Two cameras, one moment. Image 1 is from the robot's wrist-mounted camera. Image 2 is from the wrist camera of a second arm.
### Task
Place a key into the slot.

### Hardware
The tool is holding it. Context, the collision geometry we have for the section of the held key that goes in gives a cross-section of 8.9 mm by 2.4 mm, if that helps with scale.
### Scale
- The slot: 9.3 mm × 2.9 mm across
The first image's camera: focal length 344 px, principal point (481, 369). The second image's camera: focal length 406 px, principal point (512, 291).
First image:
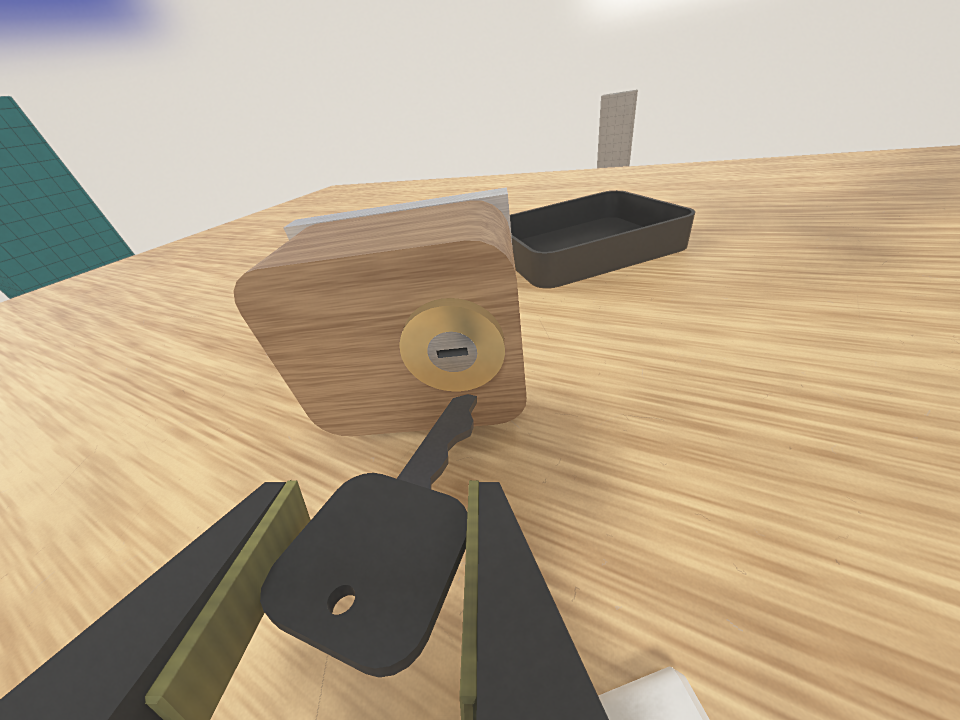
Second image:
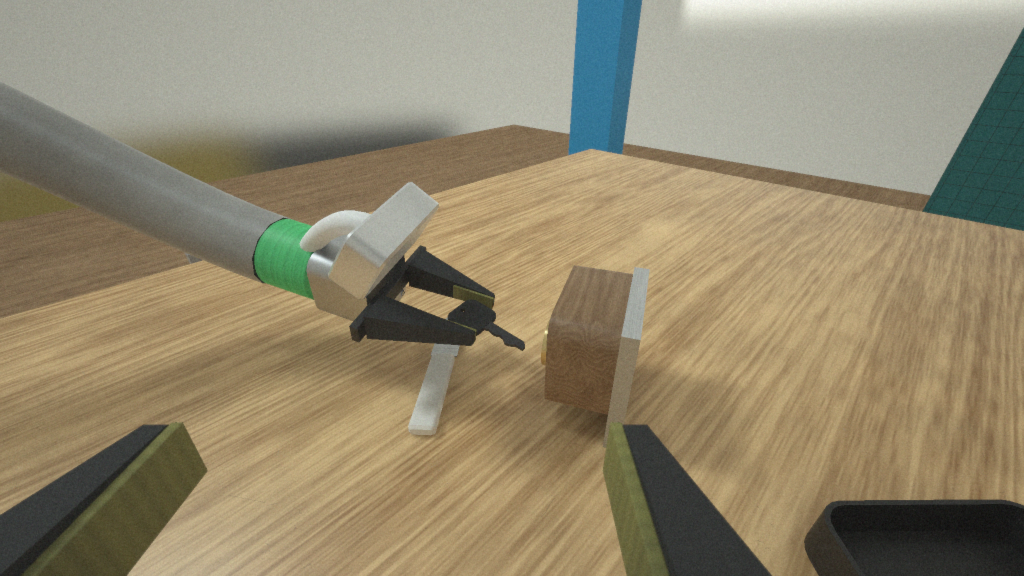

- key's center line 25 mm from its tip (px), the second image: (494, 330)
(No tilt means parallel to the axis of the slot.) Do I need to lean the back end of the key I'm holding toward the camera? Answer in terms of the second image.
Yes.
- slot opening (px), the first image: (452, 352)
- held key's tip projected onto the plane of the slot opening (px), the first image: (474, 366)
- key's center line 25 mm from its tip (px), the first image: (430, 465)
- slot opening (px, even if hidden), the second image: (547, 341)
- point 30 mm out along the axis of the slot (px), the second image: (504, 331)
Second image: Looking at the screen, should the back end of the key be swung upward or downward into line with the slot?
downward
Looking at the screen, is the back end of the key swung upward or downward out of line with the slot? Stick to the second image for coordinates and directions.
upward
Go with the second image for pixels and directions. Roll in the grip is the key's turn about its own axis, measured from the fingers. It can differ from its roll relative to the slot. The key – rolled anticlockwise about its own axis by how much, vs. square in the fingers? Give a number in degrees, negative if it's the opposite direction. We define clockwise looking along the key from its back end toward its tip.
0
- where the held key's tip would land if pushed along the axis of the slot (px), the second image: (544, 353)
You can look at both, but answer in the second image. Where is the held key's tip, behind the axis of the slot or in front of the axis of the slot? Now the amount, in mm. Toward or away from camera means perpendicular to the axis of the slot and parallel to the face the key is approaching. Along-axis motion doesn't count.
0 mm
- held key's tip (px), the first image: (472, 398)
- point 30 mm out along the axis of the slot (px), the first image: (441, 429)
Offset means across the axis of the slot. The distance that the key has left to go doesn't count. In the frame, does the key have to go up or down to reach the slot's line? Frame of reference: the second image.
It has to go up in the frame.
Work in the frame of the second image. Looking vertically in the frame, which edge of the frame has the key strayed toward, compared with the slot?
The bottom edge
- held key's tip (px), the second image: (523, 349)
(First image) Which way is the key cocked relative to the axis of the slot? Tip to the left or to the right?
right
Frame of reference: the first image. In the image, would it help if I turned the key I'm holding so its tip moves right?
No
